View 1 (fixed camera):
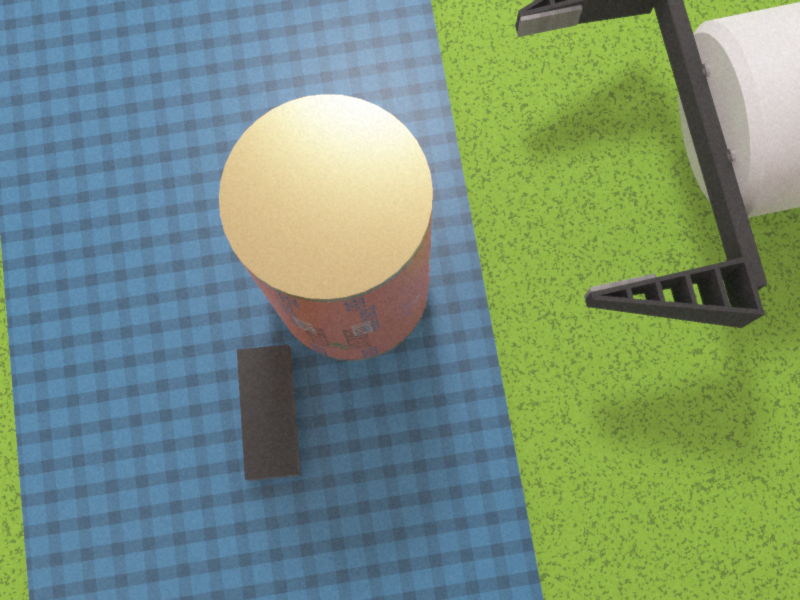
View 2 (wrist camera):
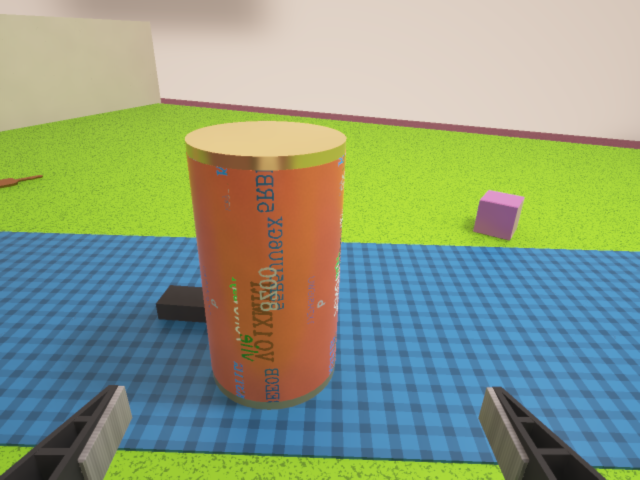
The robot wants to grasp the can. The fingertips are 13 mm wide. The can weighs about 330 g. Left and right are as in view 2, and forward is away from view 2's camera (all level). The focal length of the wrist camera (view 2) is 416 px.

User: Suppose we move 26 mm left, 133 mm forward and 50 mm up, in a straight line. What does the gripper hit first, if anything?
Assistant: The can
